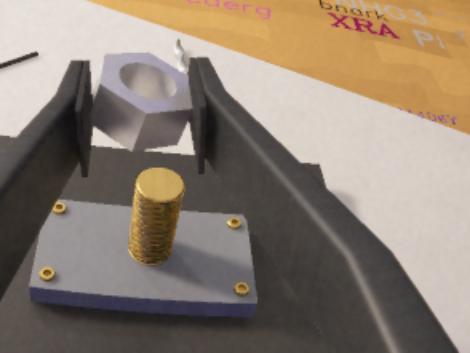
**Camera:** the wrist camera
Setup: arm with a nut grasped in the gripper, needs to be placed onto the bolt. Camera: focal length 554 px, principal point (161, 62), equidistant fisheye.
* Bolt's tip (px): (160, 183)
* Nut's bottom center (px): (133, 118)
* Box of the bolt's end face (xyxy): [138, 167, 183, 200]
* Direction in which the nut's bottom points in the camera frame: [-0.31, 0.81, 0.50]
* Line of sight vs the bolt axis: 44 degrees
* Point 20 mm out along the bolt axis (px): (168, 136)
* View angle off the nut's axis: 53 degrees
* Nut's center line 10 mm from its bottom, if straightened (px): (136, 90)
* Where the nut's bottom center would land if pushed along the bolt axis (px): (126, 183)

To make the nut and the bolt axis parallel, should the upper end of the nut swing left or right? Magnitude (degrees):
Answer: 11 degrees left

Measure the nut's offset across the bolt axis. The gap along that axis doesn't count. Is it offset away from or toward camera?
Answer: Toward

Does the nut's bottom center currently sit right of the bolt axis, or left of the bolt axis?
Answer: Left

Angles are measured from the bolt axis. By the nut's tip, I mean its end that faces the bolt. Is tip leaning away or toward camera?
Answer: toward

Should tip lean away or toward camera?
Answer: away
